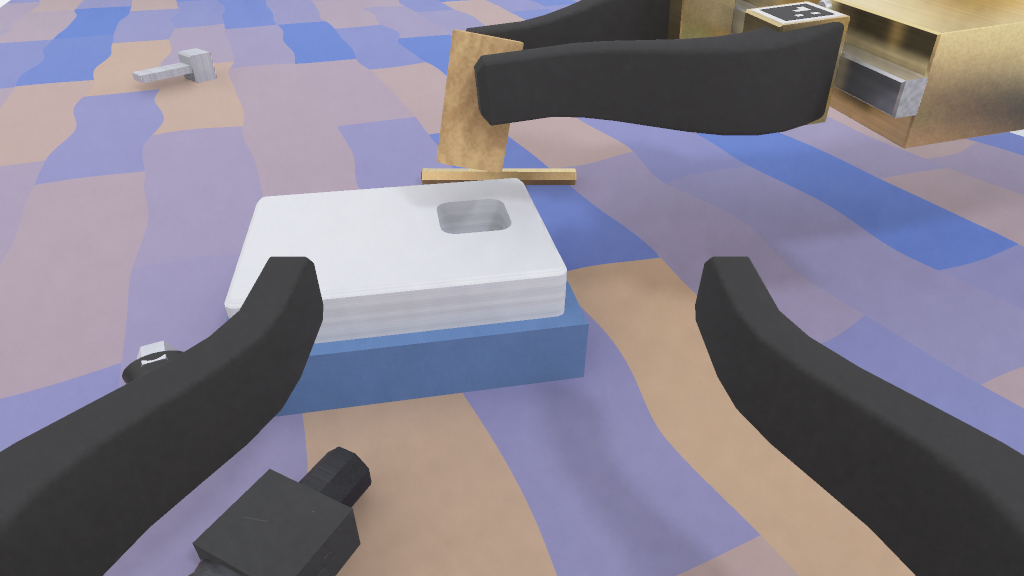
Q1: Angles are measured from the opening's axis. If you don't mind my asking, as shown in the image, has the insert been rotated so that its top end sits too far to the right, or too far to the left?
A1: Its top end sits 10° too far to the right.
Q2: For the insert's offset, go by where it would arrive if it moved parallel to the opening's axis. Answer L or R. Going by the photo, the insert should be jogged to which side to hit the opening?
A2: R
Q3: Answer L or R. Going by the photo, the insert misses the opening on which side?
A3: L
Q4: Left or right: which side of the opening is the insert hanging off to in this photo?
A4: left
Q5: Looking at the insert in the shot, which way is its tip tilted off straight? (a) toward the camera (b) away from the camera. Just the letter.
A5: a
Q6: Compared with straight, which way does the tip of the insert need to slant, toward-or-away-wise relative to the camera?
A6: Away from the camera
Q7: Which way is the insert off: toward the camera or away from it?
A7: Away from the camera, 6 mm.
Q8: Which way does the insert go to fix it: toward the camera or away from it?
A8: Toward the camera, 6 mm.
